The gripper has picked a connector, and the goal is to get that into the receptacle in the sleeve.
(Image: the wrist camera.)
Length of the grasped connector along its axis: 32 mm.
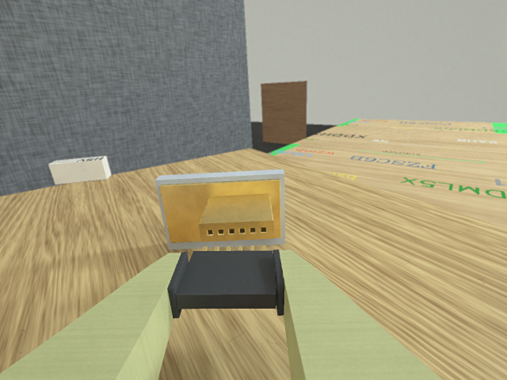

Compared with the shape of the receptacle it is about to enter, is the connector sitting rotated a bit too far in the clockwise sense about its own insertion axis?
Yes

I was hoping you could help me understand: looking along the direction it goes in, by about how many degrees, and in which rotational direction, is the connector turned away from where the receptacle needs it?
2° clockwise

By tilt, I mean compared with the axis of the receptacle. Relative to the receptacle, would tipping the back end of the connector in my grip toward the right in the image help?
Yes

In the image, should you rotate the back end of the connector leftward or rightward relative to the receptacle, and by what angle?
Rightward, 2°

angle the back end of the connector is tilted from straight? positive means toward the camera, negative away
+3°

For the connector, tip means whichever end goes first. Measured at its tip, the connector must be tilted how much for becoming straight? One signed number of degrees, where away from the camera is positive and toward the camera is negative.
-3°

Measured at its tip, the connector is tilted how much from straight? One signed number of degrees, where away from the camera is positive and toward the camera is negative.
+3°
